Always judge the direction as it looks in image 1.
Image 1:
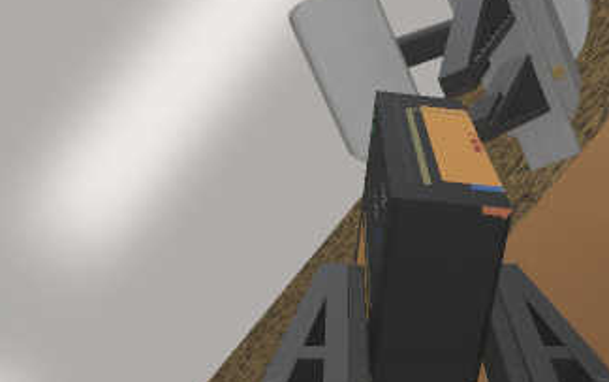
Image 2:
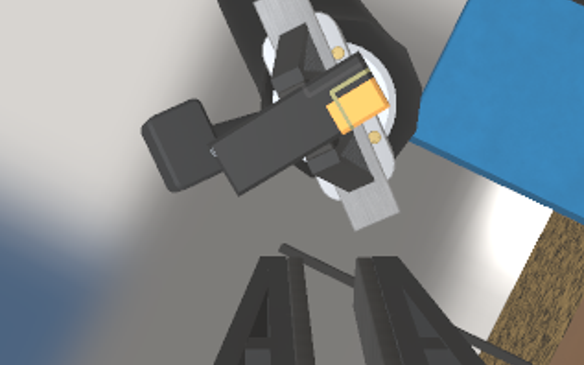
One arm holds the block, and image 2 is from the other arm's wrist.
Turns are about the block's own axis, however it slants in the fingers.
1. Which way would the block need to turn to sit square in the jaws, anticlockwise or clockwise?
anticlockwise

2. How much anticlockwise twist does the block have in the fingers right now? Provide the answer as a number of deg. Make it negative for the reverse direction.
-6

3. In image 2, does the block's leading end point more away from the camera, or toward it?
toward
